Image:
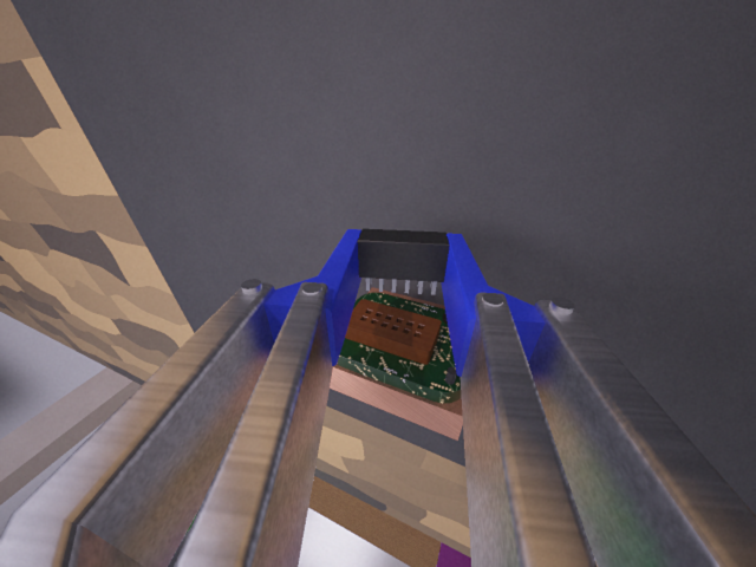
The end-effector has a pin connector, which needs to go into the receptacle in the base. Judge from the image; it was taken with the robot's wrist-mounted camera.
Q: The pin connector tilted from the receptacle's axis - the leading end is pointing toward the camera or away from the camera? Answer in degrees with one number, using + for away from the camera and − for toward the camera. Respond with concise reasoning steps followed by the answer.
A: Leading end at (400, 288)
20 mm back along its center line: (403, 242)
If it were straight, that would be at (402, 243)
The difference has a component of 1.3 px away from the camera
At about 1.3 px/mm, that's 1.3 / 1.3 = 1.0 mm
Its back end leans asin(1.0 / 20) = 3° that way, so its leading end points toward the camera
So: -3

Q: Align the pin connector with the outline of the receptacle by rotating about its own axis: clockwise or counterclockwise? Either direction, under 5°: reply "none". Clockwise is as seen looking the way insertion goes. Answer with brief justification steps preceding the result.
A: Across its leading end, its midline runs from (367, 286) to (434, 290)
Matched to the receptacle, that would run from (370, 280) to (433, 296)
So it's rolled about 18° counterclockwise
So: Clockwise

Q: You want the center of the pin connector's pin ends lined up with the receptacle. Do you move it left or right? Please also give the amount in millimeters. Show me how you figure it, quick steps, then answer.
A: Leading end at (400, 288), receptacle at (392, 322)
Gap along the axis ≈ 20.3 mm
Pushed straight in, it lands at (398, 324)
Its miss has a component of 6.9 px right
Scale that way ≈ 2.25 px/mm
Offset = 6.9 / 2.25 = 3.1 mm
So: 3.1 mm left
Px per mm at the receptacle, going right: 2.2
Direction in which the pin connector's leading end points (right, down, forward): [-0.01, 0.84, 0.54]
